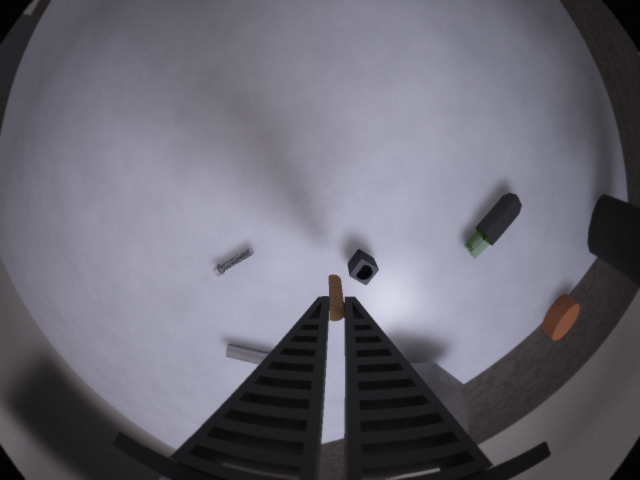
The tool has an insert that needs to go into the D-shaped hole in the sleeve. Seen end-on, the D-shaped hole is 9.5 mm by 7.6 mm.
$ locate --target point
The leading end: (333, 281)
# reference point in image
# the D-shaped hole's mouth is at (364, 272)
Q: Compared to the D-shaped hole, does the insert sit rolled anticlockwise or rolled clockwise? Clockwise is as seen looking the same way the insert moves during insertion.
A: Anticlockwise
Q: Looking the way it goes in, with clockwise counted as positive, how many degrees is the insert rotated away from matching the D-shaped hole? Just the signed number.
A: -33
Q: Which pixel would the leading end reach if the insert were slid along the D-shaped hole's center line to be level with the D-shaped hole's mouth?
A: (333, 274)
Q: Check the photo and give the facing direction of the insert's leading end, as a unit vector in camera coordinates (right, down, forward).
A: [0.03, -0.37, 0.93]
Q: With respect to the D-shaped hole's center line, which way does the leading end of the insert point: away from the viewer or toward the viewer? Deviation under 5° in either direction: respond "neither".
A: neither
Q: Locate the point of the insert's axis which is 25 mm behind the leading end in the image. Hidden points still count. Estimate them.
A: (334, 309)
